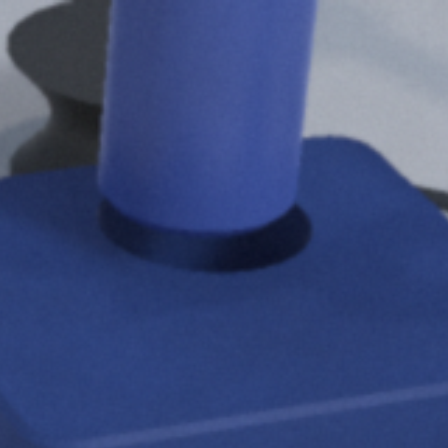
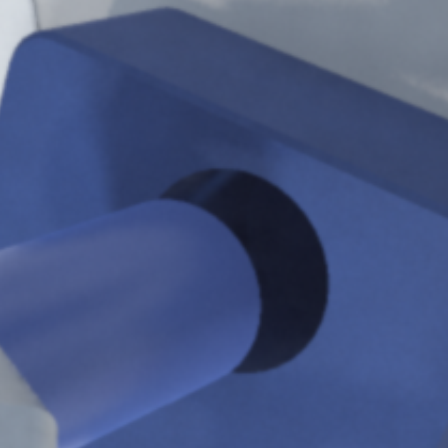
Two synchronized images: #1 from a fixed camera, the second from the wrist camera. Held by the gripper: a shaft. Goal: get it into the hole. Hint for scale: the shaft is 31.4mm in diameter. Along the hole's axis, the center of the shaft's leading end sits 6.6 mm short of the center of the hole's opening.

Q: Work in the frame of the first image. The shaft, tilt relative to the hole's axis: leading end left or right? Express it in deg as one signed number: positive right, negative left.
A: 0
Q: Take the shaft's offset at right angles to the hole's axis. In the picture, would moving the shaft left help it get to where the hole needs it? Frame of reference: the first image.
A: No
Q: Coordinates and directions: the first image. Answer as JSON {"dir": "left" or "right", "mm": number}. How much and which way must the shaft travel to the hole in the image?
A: {"dir": "right", "mm": 2}
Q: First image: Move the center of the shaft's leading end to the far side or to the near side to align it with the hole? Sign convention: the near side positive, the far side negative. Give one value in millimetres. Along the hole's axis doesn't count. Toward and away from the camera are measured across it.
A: -5
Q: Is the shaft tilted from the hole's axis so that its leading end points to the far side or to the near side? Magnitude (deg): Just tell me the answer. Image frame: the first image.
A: 0°
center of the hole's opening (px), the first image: (204, 222)
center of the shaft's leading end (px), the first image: (195, 197)
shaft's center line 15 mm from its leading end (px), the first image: (204, 108)
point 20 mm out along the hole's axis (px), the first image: (216, 104)
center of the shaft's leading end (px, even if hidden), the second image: (179, 290)
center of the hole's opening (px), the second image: (229, 272)
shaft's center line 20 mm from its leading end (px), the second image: (108, 319)
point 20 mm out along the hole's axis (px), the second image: (160, 300)
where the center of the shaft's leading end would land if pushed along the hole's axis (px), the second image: (201, 281)
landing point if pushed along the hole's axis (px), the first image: (191, 235)
